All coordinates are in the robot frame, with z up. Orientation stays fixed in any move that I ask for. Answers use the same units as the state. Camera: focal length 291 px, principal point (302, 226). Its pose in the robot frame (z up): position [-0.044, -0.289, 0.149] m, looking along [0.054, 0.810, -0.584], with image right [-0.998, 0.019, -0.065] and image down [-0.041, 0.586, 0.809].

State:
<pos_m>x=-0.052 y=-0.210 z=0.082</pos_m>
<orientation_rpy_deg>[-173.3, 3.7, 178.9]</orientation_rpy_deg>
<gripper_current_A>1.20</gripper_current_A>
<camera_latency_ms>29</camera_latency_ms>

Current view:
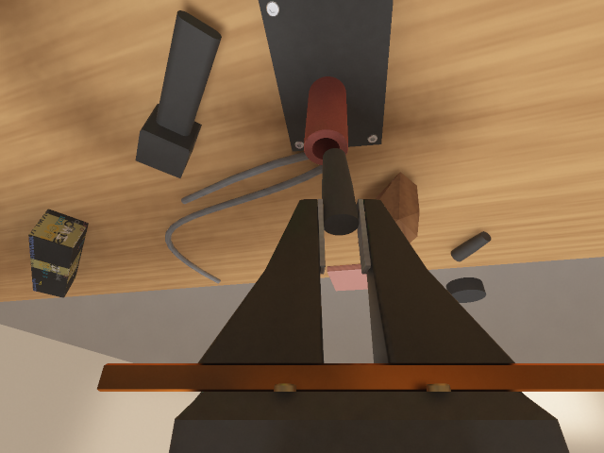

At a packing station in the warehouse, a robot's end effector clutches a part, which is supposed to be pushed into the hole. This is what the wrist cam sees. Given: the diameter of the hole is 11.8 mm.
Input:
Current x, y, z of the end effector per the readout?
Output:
x=-0.052 y=-0.210 z=0.082
